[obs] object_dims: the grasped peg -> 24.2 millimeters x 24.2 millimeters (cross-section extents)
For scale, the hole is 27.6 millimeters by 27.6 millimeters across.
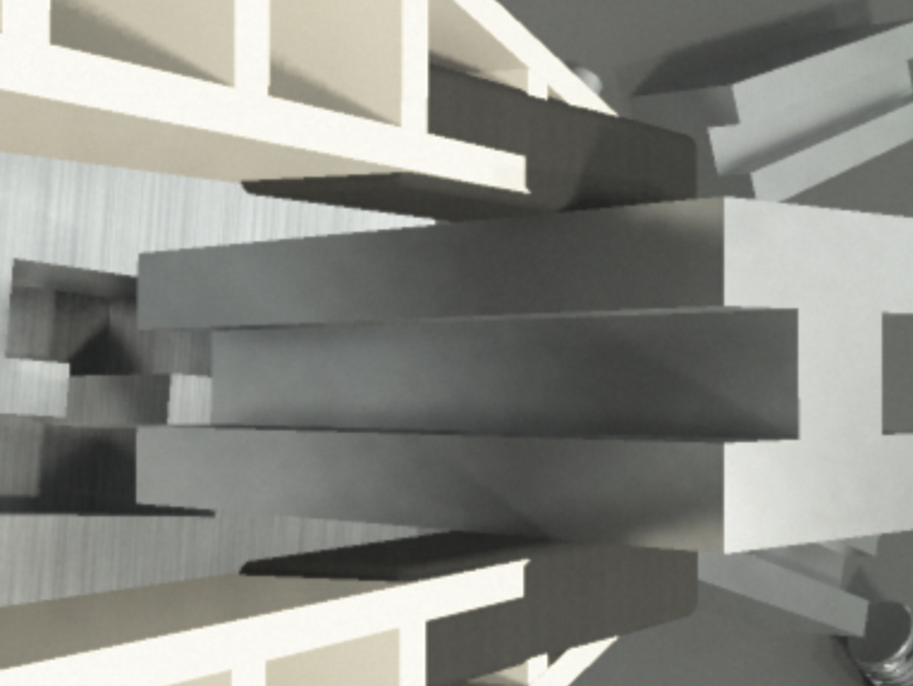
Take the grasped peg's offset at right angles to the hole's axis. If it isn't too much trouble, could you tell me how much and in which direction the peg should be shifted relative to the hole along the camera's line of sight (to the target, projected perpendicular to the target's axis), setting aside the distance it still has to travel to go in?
6.0 mm away from the camera

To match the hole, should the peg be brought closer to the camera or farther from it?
Farther

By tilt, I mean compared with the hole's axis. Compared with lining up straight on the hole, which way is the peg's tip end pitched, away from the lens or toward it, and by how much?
Away from the lens, 9°

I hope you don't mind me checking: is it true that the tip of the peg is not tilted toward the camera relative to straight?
Yes

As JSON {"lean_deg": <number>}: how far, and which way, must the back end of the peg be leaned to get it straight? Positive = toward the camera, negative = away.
{"lean_deg": -9}

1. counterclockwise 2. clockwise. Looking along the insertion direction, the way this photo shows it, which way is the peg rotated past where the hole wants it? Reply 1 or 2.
1

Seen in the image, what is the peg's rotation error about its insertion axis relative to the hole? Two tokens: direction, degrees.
anticlockwise 5

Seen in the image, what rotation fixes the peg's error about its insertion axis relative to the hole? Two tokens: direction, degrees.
clockwise 5

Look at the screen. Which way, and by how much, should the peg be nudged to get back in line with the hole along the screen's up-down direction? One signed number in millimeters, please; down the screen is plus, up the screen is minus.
+1.6 mm

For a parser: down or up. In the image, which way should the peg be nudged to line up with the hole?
down

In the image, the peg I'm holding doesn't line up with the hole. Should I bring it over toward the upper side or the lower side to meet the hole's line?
lower
